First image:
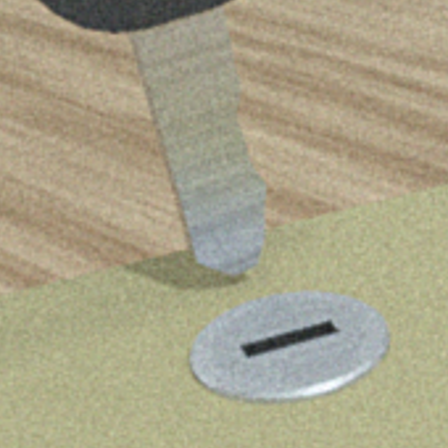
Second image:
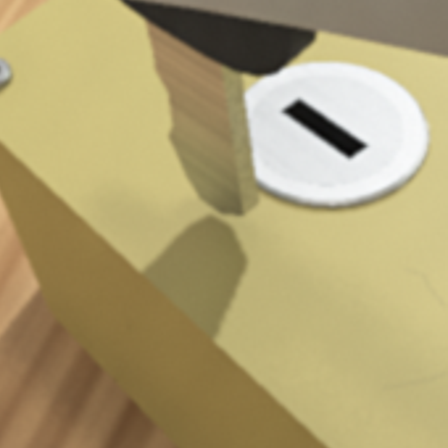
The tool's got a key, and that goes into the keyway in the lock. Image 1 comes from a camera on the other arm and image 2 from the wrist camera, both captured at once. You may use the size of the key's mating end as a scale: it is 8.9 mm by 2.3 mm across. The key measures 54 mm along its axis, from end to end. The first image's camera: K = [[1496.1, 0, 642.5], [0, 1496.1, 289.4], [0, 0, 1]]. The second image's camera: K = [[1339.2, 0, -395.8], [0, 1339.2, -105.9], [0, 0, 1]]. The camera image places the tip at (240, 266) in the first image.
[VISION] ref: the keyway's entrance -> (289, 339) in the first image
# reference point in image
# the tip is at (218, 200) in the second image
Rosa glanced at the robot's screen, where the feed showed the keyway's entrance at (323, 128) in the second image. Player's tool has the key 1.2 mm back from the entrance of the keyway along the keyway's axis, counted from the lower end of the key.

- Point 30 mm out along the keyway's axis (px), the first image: (245, 50)
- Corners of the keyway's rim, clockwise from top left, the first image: (239, 345), (330, 320), (340, 332), (247, 359)
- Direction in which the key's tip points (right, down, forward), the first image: [0.07, 0.83, 0.55]
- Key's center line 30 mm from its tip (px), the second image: (187, 17)
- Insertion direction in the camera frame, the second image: [0.42, 0.72, 0.55]
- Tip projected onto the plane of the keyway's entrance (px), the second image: (220, 206)
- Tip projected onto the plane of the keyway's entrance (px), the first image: (242, 276)
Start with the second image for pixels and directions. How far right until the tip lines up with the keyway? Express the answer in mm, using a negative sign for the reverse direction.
11.7
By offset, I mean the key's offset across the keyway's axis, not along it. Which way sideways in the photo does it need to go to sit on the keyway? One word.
right
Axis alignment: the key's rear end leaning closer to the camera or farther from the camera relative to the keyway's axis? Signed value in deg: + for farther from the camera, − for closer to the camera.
-3
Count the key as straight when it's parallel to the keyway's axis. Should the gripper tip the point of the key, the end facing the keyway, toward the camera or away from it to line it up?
Toward the camera
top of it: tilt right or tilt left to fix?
left
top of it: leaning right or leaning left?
right
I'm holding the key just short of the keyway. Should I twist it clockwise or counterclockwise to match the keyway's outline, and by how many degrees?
Clockwise, 6 degrees.
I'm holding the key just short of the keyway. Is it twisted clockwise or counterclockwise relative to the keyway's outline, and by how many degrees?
Counterclockwise, 6 degrees.
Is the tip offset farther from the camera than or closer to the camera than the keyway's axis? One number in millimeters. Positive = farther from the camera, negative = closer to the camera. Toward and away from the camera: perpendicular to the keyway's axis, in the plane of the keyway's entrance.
-8.5
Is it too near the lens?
Yes
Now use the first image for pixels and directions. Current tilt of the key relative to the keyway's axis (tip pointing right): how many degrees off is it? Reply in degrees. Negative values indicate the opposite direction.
4
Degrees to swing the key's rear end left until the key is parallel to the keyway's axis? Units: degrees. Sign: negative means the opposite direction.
-4
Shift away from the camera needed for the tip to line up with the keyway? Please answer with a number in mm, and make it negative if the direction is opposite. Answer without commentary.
-14.0
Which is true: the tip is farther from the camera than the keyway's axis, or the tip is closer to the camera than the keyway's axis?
Farther
